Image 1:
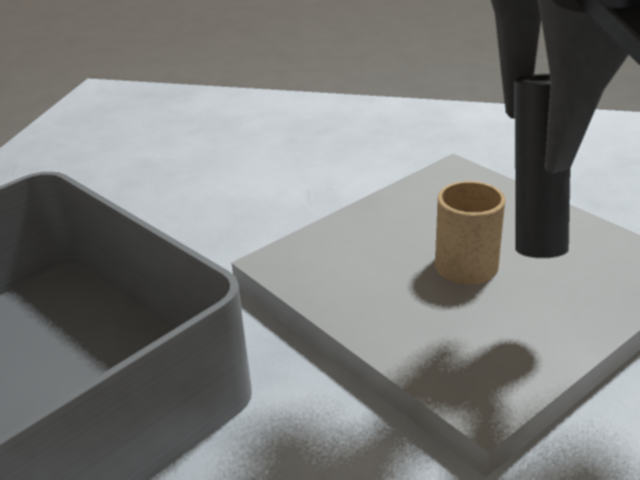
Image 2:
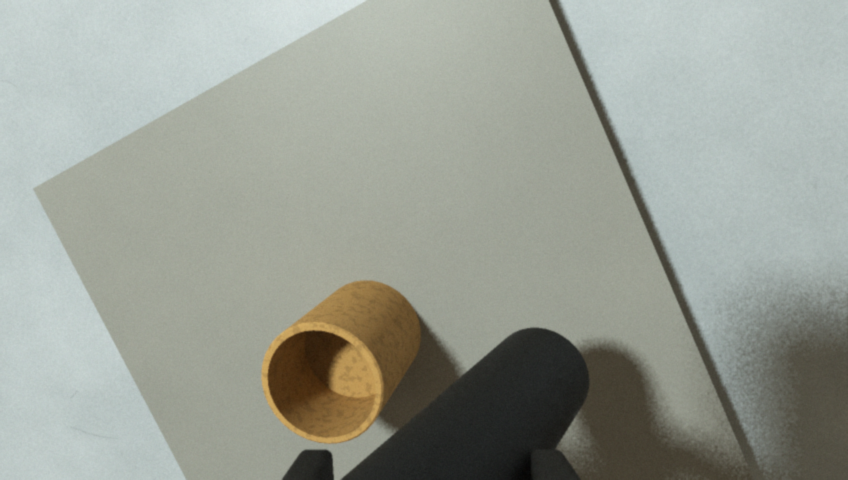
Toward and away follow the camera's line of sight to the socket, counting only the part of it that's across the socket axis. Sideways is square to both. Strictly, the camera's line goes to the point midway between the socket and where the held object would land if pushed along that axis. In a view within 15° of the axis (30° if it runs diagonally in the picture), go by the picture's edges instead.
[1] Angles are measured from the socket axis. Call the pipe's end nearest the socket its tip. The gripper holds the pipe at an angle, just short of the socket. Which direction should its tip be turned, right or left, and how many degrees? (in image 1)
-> Left, 6 degrees

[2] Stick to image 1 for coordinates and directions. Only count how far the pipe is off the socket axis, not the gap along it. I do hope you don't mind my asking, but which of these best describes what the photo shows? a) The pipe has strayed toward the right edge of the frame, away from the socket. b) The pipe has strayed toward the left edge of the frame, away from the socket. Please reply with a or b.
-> a

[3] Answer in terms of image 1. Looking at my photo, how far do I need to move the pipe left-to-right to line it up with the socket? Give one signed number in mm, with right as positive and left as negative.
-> -26.5 mm

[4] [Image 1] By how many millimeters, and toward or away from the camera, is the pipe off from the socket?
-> 34.3 mm toward the camera.

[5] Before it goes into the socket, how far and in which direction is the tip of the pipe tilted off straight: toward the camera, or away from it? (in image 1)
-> 13° toward the camera

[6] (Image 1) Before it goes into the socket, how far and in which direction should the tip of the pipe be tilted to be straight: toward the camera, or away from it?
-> 13° away from the camera
